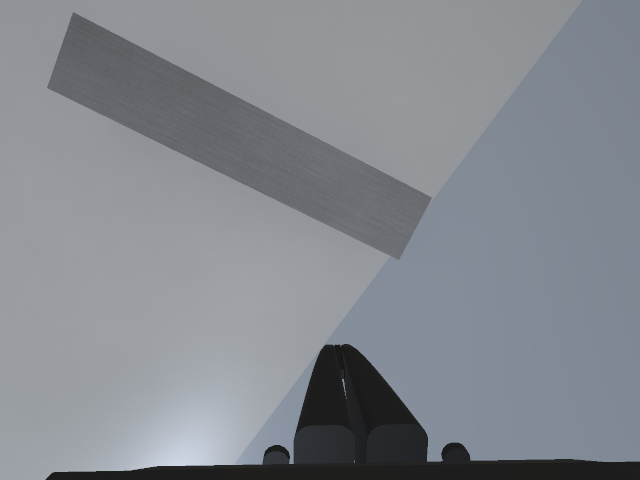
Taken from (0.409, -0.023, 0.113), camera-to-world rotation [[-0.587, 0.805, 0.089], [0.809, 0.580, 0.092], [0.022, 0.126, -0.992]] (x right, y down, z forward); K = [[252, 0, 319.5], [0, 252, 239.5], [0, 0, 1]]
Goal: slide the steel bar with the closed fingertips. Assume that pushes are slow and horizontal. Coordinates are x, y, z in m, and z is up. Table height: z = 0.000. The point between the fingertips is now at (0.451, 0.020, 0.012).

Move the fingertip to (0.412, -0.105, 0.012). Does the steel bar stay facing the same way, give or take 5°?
No

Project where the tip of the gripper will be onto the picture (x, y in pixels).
(127, 84)

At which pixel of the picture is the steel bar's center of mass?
(256, 153)

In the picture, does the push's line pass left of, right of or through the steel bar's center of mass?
Left of it
